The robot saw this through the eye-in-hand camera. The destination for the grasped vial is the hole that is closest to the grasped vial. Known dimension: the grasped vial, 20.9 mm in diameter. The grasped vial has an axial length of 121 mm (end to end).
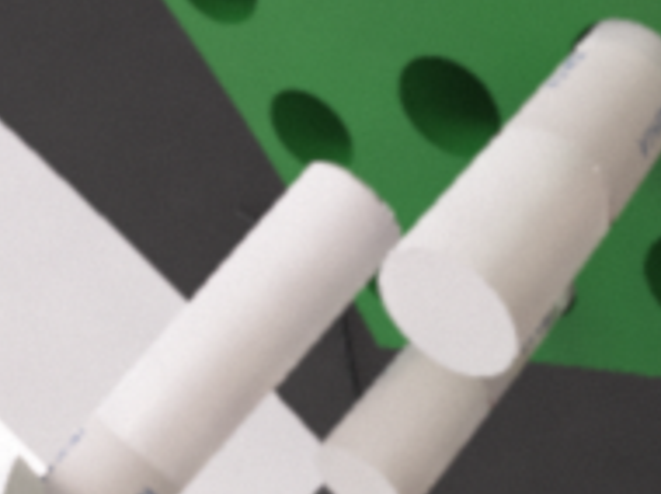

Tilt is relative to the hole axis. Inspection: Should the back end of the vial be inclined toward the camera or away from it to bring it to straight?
The back end should be inclined 19.5° toward the camera.
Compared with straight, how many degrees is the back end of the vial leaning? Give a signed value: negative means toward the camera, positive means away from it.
+19.5°
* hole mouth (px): (448, 107)
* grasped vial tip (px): (358, 200)
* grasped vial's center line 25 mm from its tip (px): (271, 300)
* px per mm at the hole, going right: 5.1
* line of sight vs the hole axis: 44.1°
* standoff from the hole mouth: 34 mm
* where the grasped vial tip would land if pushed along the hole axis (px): (450, 109)
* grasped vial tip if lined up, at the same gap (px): (357, 198)
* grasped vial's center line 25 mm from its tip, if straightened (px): (276, 283)
